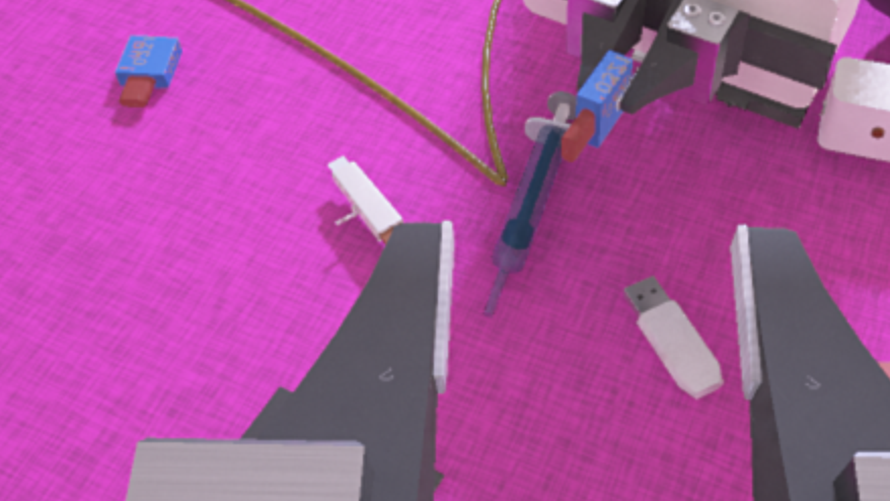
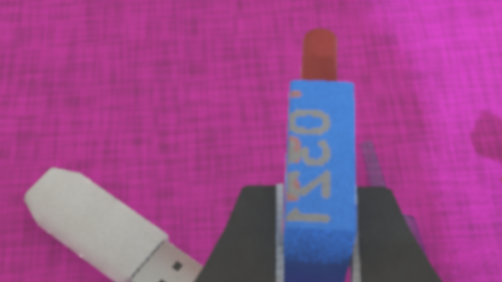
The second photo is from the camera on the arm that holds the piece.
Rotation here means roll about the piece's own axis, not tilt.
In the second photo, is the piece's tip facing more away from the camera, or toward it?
Away
